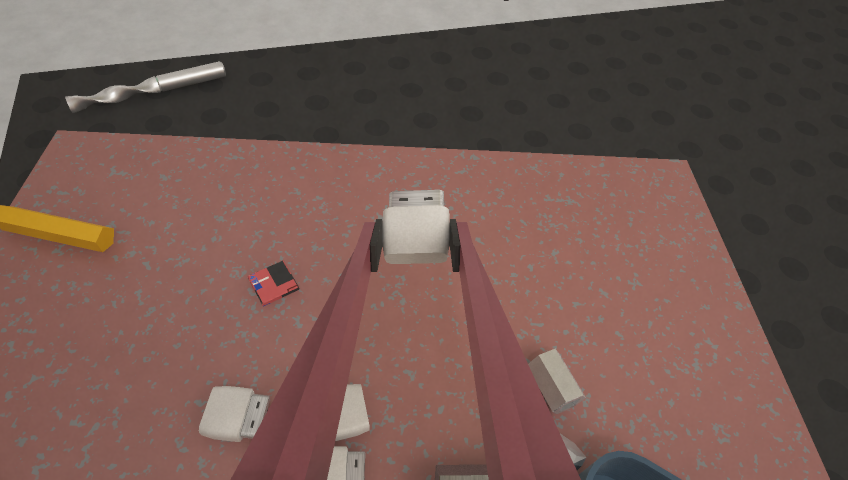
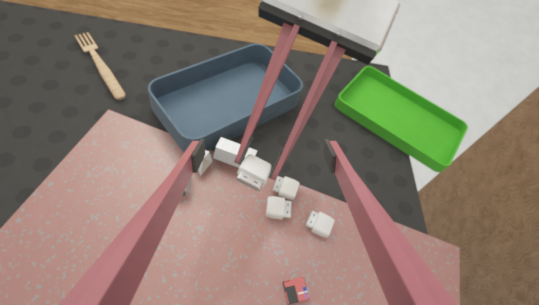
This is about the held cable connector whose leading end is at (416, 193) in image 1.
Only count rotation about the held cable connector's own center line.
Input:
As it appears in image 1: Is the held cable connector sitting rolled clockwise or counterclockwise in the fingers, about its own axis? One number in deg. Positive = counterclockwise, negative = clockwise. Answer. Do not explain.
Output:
5
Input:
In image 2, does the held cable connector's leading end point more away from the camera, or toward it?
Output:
toward
